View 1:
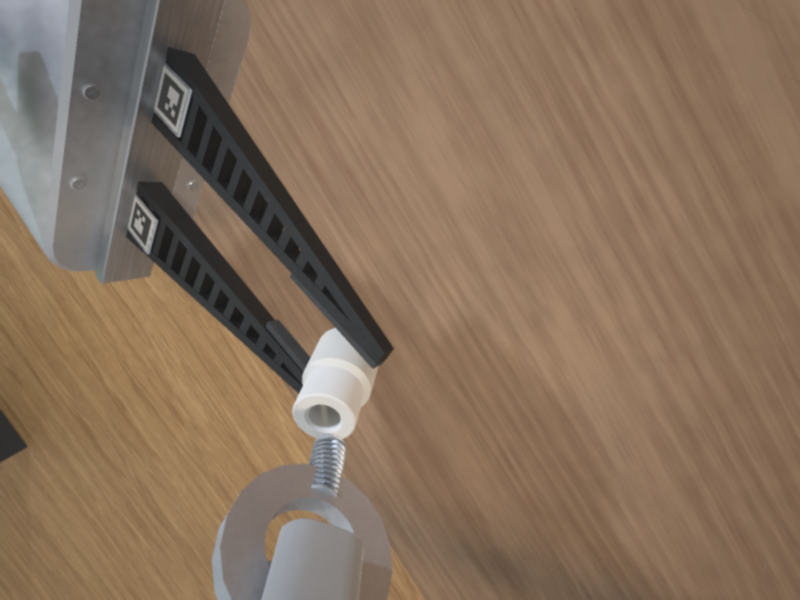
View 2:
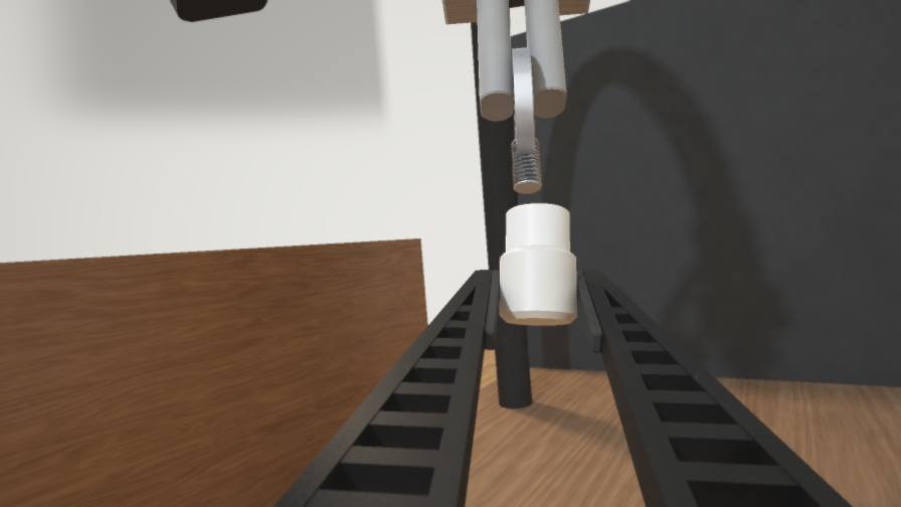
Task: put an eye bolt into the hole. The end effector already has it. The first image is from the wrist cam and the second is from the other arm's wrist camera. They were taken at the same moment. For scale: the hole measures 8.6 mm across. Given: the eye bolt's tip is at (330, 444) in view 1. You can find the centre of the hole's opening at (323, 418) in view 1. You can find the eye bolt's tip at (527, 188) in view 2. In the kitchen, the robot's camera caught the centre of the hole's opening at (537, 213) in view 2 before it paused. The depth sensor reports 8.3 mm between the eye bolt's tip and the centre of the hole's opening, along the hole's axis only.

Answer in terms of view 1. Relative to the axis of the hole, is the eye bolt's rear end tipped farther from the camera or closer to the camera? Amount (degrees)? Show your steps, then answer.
If it were straight, the eye bolt would be seen about 52° from end-on
It's seen about 50° from end-on
Its rear end leans 52 - 50 = 2° closer to the camera, so its tip points farther from the camera
=> Closer, 2°
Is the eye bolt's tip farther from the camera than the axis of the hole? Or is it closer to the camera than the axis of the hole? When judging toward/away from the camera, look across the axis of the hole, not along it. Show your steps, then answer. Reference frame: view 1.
View 1: tip at (330, 444), hole at (323, 418)
View 2: tip at (527, 188), hole at (537, 213)
Let g be the gap along the axis, d the offset away from view 1's camera, and s the offset to the right in view 1
s ≈ 3.8 mm
In view 1 it looks 5.0 mm out along the axis: 0.76 g + 0.66 d - 0.01 s = 5.0
In view 2 it looks -2.7 mm across the axis (right is positive): 0.98 d - 0.22 s = -2.7
Solving: g = 8.3 mm, d = -1.9 mm
=> Closer
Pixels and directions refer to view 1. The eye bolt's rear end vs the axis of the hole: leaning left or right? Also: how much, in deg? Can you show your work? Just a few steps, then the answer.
Tip at (330, 444)
10 mm back along its center line: (322, 481)
If it were straight, that would be at (318, 481)
The difference has a component of 4.7 px right
At about 4.6 px/mm, that's 4.7 / 4.6 = 1.0 mm
Its rear end leans asin(1.0 / 10) = 6° that way, so its tip points left
=> Right, 6°
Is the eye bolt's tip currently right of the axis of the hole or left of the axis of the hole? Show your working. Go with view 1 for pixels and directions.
Tip at (330, 444), hole at (323, 418)
Gap along the axis ≈ 8.3 mm
Pushed straight in, it lands at (339, 419)
Its miss has a component of 15.0 px right
Scale that way ≈ 3.95 px/mm
Offset = 15.0 / 3.95 = 3.8 mm
=> Right
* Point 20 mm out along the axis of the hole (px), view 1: (297, 487)
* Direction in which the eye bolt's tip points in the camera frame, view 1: [0.03, -0.52, 0.86]
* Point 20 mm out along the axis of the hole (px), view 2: (537, 143)
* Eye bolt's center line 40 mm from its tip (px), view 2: (520, 67)
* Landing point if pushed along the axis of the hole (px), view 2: (527, 216)
